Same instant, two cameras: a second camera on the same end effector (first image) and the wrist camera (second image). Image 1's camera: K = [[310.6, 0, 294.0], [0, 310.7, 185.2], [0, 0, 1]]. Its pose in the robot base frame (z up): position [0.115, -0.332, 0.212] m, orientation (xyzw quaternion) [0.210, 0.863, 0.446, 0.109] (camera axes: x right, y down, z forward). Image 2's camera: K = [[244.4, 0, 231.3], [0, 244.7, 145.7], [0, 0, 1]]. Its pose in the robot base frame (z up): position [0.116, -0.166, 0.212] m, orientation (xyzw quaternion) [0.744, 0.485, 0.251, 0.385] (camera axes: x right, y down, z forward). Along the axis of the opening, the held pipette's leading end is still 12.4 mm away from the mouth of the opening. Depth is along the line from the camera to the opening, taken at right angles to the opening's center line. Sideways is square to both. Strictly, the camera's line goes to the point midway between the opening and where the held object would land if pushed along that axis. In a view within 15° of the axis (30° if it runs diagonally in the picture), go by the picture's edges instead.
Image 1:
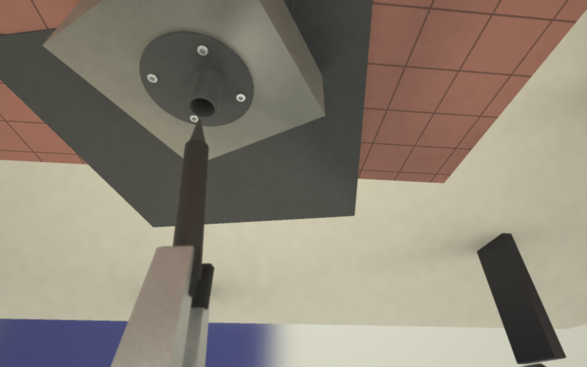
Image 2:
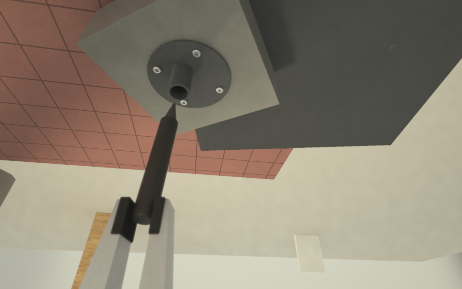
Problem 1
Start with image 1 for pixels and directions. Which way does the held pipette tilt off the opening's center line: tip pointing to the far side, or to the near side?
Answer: Far side
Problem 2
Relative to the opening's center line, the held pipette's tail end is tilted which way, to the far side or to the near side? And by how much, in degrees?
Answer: Near side, 4 deg
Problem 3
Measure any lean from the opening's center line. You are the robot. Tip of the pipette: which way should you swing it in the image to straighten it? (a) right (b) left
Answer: a
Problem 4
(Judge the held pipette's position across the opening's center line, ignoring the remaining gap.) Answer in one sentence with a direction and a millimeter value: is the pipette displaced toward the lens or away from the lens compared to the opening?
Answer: It is displaced 1.8 mm toward the lens.
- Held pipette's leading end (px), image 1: [199, 121]
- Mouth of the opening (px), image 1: [202, 107]
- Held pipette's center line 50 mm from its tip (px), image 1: [192, 197]
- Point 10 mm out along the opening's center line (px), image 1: [199, 120]
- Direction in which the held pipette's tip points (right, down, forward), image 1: [-0.12, -0.80, 0.59]
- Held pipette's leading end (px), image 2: [174, 104]
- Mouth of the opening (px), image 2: [178, 92]
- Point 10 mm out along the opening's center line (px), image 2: [177, 102]
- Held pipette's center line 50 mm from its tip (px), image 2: [159, 158]
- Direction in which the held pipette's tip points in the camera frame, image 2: [0.01, -0.74, 0.67]
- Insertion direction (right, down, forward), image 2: [0.00, -0.82, 0.58]
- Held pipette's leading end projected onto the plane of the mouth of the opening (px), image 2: [176, 91]
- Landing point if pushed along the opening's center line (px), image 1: [203, 105]
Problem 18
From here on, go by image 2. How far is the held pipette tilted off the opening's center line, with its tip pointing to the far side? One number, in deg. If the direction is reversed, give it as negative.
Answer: 6
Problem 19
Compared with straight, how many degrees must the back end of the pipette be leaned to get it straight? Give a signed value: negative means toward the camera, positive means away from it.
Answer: +6°
